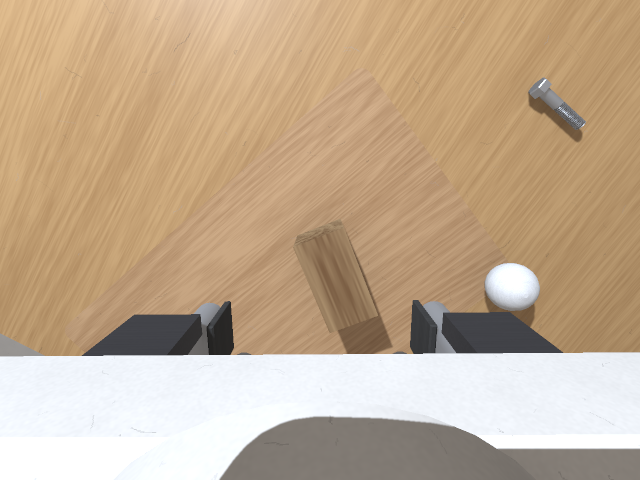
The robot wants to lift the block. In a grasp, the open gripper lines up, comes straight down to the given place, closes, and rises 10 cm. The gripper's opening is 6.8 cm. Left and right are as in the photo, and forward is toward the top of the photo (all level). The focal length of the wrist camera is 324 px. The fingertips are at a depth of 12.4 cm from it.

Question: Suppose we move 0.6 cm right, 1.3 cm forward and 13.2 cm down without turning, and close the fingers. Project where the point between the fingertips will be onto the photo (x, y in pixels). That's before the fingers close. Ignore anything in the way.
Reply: (328, 228)

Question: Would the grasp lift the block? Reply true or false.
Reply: true

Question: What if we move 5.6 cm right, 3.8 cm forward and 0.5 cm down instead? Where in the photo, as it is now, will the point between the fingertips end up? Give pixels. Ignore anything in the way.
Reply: (471, 224)

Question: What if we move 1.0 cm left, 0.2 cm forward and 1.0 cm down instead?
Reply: (296, 307)

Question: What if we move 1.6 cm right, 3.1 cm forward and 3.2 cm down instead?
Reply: (355, 229)
